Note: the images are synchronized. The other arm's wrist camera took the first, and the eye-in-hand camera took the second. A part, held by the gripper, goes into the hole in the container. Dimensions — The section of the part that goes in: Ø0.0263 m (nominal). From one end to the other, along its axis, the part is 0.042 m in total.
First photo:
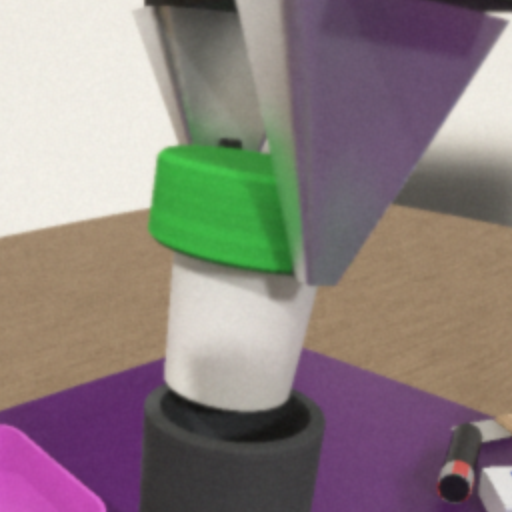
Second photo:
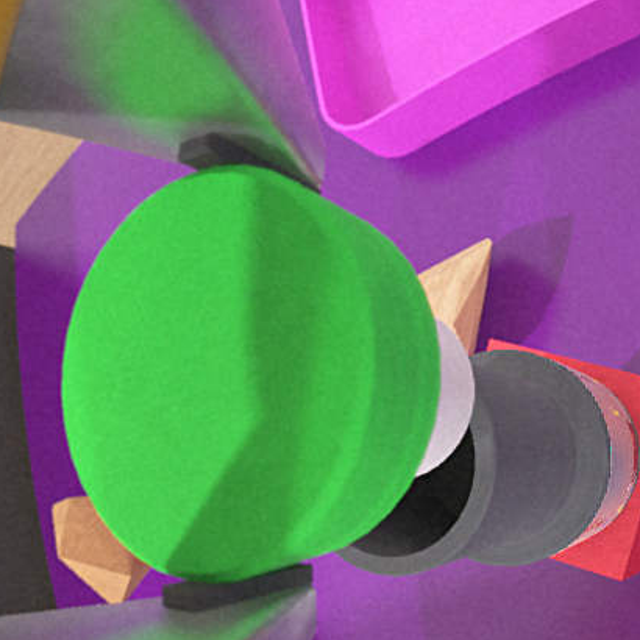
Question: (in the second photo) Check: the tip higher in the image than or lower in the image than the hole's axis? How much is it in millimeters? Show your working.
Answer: Tip at (392, 392), hole at (385, 460)
Gap along the axis ≈ 0.9 mm
Pushed straight in, it lands at (395, 393)
Its miss has a component of 67.5 px toward the top of the picture
Scale that way ≈ 7.22 px/mm
Offset = 67.5 / 7.22 = 9.3 mm
So: Higher, 9.3 mm
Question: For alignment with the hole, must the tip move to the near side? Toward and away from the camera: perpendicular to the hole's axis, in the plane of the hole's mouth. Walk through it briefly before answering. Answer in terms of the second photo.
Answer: The second photo: tip at (392, 392), hole at (385, 460)
The first photo: tip at (227, 382), hole at (235, 408)
Let g be the gap along the axis, d the offset away from the second photo's camera, and s the offset downward in the second photo
s ≈ -9.4 mm
In the second photo it looks -1.1 mm out along the axis: 0.5 g + 0.86 d + 0.08 s = -1.1
In the first photo it looks 4.6 mm out along the axis: 0.91 g - 0.13 d - 0.39 s = 4.6
Solving: g = 0.9 mm, d = -0.9 mm
So: No
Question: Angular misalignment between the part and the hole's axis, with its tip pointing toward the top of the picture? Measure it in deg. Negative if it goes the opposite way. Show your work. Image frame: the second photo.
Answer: Tip at (392, 392)
30 mm back along its center line: (263, 378)
If it were straight, that would be at (249, 370)
The difference has a component of 7.1 px toward the bottom of the picture
At about 9.97 px/mm, that's 7.1 / 9.97 = 0.7 mm
Its rear end leans asin(0.7 / 30) = 1° that way, so its tip points toward the top of the picture
So: +1
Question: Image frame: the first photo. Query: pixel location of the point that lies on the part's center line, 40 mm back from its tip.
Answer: (261, 173)
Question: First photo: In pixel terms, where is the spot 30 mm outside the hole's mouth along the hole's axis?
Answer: (252, 244)
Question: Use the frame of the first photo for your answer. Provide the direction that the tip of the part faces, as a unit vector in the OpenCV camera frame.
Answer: [-0.14, 0.90, 0.41]
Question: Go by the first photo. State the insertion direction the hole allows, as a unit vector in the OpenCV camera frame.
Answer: [-0.07, 0.91, 0.41]
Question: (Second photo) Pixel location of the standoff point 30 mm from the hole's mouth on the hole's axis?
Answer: (242, 462)
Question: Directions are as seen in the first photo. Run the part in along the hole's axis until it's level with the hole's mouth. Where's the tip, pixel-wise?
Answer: (226, 387)
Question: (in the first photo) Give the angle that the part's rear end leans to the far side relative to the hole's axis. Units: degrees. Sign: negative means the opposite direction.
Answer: 0
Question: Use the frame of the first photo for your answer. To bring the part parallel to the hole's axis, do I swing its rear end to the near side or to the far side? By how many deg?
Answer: 0°
